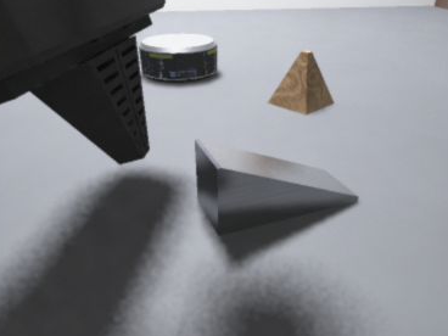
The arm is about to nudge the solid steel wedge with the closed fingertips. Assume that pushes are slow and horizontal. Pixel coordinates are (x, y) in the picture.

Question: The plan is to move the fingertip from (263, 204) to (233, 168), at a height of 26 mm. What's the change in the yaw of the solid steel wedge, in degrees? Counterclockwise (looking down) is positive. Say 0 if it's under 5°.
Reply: -33
